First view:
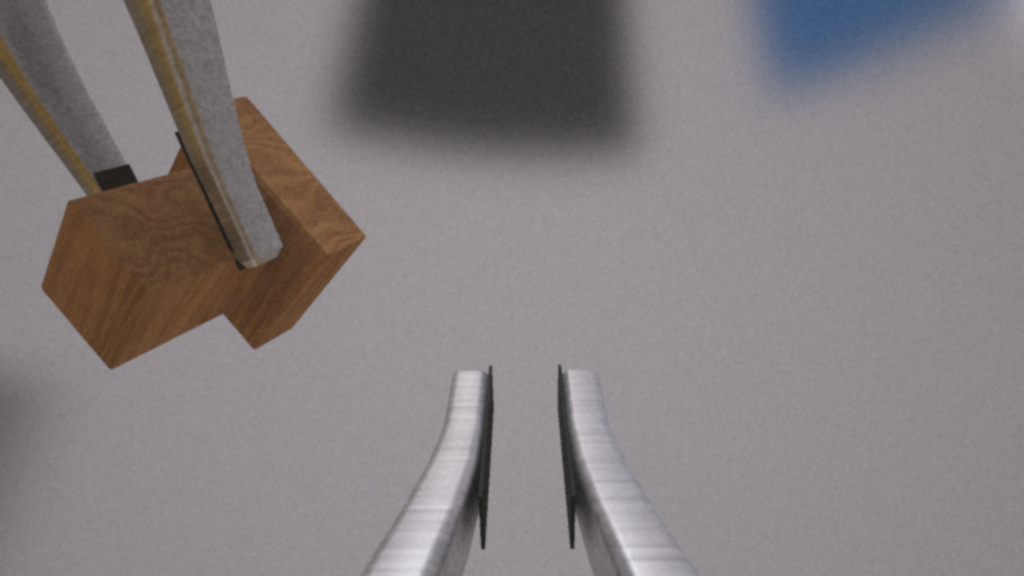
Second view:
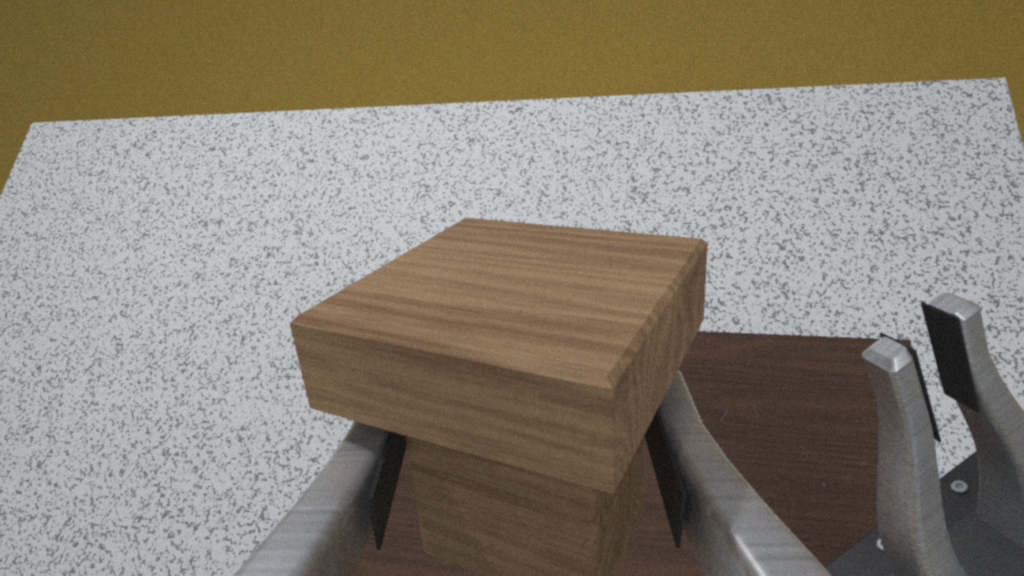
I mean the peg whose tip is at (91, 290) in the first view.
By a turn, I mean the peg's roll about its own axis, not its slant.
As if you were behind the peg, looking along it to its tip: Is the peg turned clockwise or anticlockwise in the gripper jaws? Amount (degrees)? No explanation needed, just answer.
Clockwise, 27 degrees
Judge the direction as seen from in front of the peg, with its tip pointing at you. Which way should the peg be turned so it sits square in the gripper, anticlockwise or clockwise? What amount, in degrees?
Clockwise, 27 degrees
